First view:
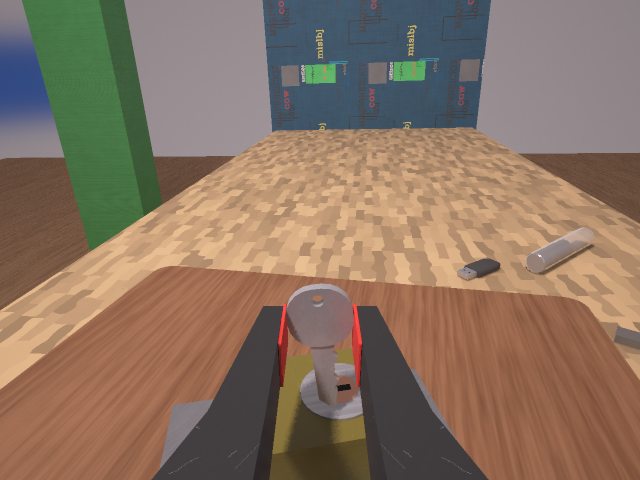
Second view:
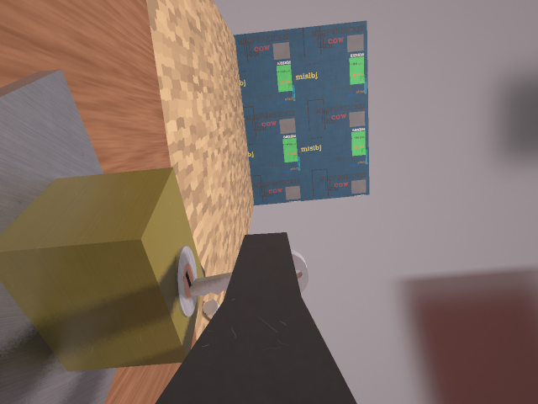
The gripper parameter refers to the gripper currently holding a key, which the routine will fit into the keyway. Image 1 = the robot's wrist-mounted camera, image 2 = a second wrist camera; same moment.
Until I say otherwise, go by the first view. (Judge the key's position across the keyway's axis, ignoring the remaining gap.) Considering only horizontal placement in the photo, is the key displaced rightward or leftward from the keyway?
It's displaced leftward.

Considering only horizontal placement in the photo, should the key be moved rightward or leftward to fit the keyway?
It should be moved rightward.

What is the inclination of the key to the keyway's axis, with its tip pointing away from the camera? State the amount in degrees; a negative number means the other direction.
-1.5

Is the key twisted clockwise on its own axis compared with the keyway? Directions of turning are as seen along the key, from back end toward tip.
Yes

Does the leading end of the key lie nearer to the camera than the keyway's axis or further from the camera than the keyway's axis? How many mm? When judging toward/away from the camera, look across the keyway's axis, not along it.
Nearer, 11 mm

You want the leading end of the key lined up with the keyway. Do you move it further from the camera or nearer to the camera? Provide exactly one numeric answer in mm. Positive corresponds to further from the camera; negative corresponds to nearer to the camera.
11
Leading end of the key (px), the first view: [332, 402]
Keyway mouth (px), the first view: [338, 388]
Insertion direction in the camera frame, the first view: [0.03, 0.92, 0.39]
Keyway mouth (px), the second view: [188, 280]
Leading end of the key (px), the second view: [191, 291]
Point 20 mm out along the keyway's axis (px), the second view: [235, 276]
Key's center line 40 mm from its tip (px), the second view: [291, 272]
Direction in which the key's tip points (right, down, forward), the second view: [-0.98, 0.19, 0.04]
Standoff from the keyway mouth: 4 mm
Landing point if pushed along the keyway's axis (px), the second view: [181, 292]
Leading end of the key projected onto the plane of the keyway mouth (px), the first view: [332, 410]

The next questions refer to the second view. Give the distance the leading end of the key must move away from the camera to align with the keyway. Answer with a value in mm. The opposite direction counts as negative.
10

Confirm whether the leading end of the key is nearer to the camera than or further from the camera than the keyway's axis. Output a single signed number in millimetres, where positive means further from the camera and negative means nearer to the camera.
-10
